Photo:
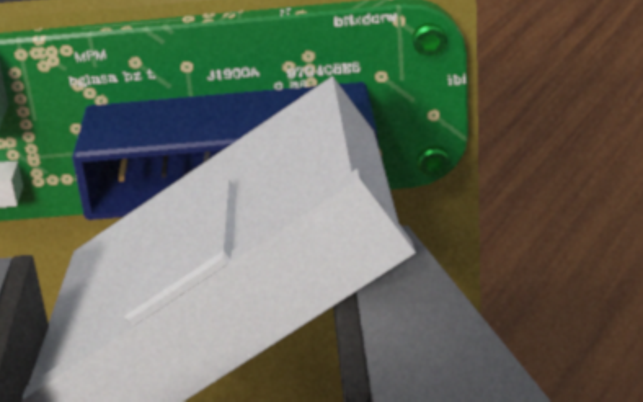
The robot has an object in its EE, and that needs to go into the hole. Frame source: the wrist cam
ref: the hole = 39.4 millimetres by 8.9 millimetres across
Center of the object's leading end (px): (221, 191)
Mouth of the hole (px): (227, 176)
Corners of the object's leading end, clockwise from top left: (74, 250), (332, 75), (373, 130), (116, 300)
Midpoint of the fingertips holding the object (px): (185, 279)
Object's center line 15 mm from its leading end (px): (215, 257)
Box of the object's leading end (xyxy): [74, 75, 373, 300]
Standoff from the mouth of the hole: 14 mm
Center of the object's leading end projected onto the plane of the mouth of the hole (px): (223, 125)
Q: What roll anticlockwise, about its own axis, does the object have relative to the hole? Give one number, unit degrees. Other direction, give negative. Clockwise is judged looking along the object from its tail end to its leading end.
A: 30.5
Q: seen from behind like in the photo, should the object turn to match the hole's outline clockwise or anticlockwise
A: clockwise
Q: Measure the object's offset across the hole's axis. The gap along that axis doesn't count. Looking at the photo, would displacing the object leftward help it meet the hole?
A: No
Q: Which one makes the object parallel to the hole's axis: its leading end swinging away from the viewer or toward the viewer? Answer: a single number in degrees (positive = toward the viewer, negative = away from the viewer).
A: 10.7
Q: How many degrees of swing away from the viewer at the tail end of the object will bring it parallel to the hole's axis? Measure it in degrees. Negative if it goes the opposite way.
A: 10.7
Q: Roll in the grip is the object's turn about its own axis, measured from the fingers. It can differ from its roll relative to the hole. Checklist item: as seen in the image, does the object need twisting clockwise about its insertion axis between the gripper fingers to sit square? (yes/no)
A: Yes
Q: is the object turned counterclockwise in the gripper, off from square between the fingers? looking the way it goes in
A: yes
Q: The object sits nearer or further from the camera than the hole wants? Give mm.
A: Nearer, 8 mm.
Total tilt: 10.8°
